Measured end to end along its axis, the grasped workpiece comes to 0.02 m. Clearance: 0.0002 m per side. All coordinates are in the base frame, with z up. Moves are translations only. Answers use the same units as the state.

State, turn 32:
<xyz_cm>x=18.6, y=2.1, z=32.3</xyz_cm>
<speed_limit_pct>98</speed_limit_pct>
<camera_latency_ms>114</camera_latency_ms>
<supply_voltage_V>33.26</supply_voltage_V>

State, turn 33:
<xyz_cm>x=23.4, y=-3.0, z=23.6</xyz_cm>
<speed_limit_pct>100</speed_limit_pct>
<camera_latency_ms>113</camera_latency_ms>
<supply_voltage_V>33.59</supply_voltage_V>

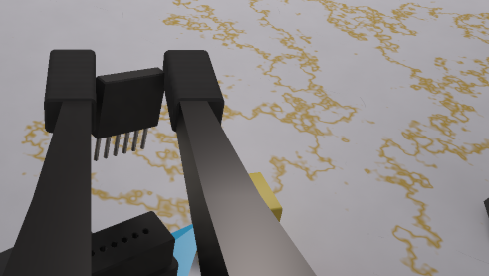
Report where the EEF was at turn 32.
x=18.6, y=2.1, z=32.3
